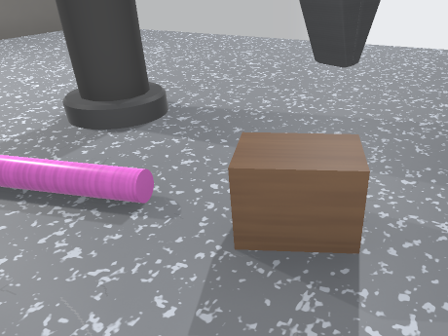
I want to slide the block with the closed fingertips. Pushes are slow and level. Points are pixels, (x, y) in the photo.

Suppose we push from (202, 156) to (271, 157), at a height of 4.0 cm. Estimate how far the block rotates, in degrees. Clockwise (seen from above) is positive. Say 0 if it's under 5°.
0
